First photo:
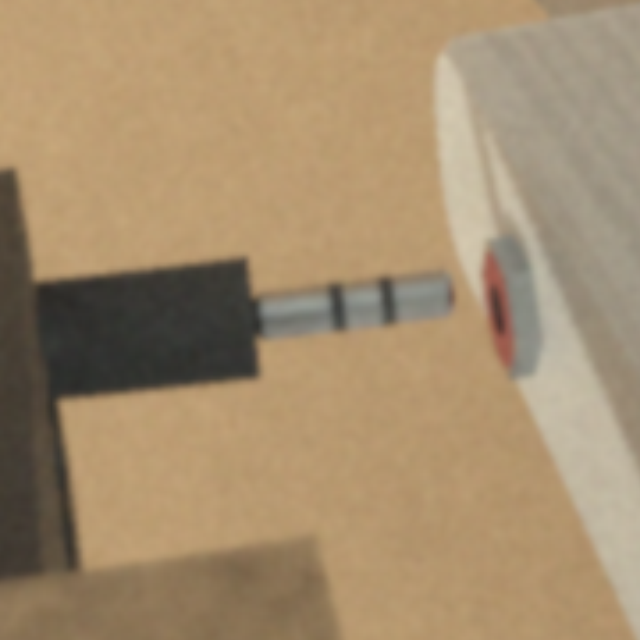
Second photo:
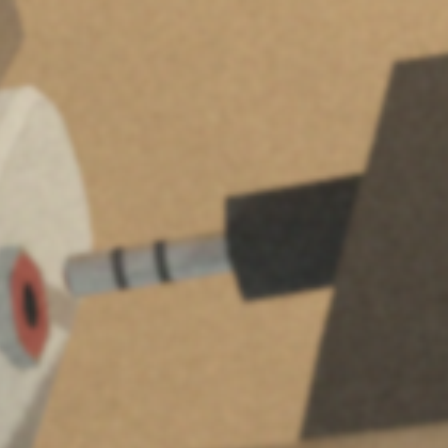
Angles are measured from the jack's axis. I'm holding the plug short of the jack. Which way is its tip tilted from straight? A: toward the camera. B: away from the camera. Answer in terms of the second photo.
A
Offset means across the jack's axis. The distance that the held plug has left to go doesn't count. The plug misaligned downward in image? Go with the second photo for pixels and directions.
No
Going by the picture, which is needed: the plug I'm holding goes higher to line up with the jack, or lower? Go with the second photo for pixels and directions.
lower
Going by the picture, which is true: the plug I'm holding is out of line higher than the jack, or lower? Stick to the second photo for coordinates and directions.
higher
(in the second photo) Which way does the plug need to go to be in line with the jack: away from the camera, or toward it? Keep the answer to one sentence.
It needs to go toward the camera.
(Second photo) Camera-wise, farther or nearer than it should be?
Farther
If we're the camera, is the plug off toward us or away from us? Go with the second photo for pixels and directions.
away from us
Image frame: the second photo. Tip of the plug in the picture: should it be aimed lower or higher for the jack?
higher
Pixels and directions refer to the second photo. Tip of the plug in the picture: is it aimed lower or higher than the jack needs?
lower
